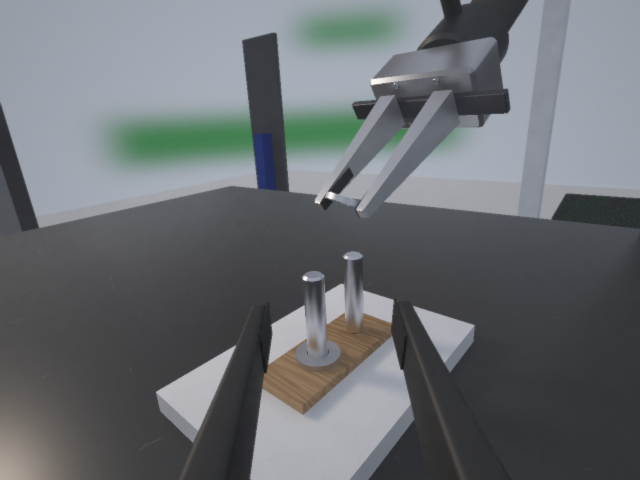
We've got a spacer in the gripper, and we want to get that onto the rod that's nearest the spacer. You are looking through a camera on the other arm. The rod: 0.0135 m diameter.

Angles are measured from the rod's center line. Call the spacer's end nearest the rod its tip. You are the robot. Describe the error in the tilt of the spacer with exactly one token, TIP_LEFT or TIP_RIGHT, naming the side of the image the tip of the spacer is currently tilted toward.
TIP_LEFT

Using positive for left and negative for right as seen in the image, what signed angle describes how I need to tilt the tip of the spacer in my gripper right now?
-20°

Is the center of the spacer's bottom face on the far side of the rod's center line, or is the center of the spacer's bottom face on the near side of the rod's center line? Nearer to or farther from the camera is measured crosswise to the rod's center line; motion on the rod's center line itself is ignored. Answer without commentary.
far side

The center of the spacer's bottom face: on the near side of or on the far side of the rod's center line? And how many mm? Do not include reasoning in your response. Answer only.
far side, 4.4 mm

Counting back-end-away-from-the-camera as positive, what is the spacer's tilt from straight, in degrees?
15 degrees

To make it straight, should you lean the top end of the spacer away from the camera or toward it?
toward

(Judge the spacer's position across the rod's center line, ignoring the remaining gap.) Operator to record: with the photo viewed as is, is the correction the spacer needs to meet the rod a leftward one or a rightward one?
Rightward

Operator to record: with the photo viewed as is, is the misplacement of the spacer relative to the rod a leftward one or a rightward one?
Leftward
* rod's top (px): x=352, y=254
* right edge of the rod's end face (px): x=360, y=254
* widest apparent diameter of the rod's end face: 15 px
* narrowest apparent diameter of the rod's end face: 5 px
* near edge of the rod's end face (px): x=353, y=257
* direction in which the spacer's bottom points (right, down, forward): [-0.31, 0.95, 0.08]
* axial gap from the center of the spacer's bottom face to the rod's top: 34.3 mm
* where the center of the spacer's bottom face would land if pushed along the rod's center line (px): x=347, y=252
